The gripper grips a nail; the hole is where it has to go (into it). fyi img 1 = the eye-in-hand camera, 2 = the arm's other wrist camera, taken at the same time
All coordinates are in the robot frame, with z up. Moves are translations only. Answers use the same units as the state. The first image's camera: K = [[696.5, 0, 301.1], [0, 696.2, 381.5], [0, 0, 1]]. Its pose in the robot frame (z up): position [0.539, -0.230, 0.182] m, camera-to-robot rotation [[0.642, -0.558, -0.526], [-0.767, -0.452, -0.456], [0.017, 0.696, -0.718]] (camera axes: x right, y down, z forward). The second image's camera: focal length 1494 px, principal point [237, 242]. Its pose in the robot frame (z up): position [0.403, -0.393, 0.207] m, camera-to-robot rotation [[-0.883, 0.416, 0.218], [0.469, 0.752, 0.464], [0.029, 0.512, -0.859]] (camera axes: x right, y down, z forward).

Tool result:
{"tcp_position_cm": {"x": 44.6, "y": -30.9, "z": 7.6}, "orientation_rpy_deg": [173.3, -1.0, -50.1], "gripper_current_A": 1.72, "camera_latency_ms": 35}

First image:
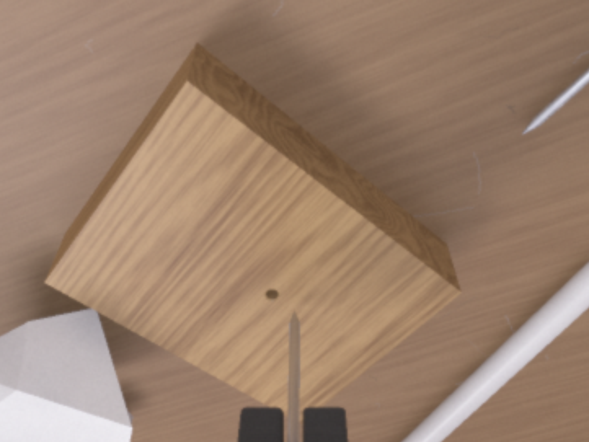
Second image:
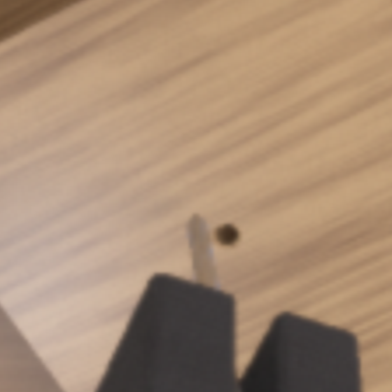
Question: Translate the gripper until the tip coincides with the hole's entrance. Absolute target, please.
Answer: {"x": 44.5, "y": -30.2, "z": 7.3}
